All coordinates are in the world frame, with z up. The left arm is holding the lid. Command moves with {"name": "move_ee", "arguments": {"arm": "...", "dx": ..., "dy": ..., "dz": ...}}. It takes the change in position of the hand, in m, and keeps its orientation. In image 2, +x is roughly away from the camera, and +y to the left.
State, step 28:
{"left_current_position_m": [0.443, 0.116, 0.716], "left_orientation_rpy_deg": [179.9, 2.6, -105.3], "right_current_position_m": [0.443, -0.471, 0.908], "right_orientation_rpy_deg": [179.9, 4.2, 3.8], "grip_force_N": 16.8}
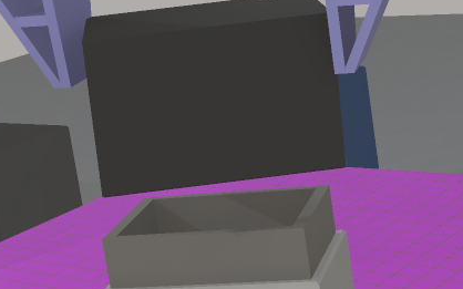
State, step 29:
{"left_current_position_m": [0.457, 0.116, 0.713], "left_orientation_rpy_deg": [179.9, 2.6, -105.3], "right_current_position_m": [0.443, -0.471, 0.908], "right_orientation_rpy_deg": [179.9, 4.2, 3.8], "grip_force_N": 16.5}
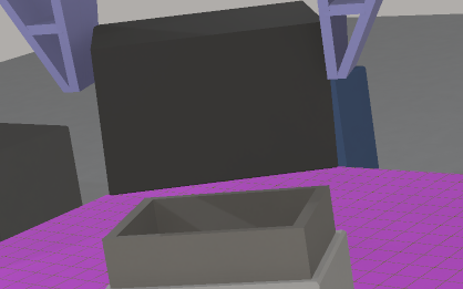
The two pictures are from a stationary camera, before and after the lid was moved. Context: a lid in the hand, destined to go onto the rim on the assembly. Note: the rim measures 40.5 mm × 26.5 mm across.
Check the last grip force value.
16.5 N
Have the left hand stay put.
{"name": "move_ee", "arguments": {"arm": "left", "dx": 0.000, "dy": 0.000, "dz": 0.000}}
